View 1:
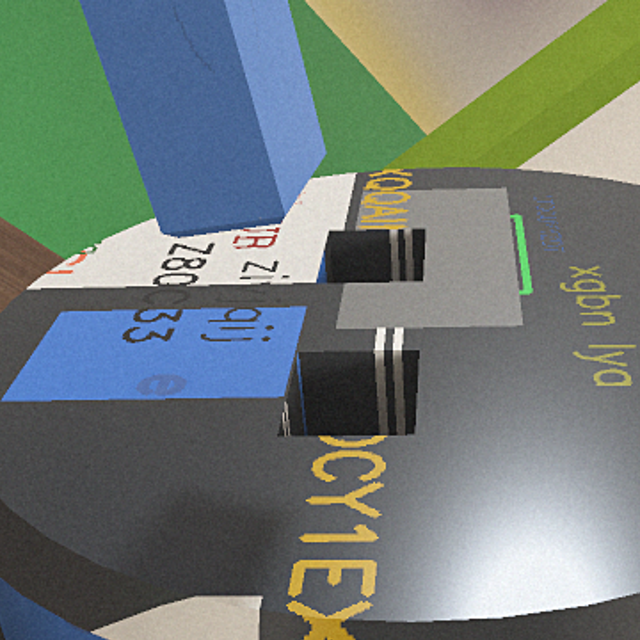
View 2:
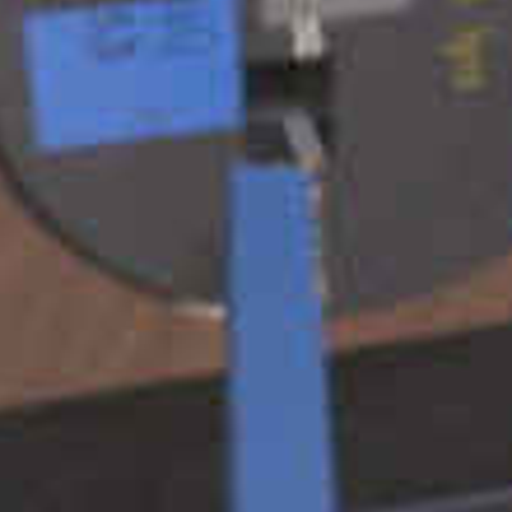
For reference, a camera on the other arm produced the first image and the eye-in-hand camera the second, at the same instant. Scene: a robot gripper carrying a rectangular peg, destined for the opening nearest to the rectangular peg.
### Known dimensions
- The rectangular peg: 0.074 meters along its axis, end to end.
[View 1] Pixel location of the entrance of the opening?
(352, 390)

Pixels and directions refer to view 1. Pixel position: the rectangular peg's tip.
(251, 201)

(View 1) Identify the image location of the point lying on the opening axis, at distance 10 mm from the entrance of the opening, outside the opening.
(338, 209)

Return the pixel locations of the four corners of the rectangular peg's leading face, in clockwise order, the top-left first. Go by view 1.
(225, 182), (317, 167), (280, 223), (178, 238)

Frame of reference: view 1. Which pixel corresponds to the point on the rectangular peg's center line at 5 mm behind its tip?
(218, 93)

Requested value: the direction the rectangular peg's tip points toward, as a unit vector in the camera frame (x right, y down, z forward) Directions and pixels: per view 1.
[0.21, 0.82, 0.53]

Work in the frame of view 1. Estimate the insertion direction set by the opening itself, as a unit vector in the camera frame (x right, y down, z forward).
[0.04, 0.84, 0.54]

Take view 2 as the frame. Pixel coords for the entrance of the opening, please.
(288, 111)

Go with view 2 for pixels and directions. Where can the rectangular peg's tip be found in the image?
(267, 211)

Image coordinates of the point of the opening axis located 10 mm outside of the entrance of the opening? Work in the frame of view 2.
(315, 175)

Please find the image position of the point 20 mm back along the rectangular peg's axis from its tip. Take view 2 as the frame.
(272, 361)

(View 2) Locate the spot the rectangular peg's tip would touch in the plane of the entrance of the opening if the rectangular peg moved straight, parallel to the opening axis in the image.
(239, 138)

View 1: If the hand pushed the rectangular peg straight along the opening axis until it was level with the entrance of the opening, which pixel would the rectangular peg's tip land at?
(276, 408)

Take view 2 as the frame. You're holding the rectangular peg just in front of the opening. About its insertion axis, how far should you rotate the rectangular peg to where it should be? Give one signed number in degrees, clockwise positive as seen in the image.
-7.5°

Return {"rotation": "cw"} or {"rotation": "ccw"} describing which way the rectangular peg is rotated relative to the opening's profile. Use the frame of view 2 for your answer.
{"rotation": "cw"}

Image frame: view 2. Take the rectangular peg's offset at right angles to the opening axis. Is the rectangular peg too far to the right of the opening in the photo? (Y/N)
N

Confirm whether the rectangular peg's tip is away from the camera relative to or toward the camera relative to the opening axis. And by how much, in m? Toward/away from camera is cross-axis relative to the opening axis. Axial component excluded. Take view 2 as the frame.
0.0006 m away

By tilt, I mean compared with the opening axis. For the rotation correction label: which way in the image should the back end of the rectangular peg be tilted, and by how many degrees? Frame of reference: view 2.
Right, 9.2°
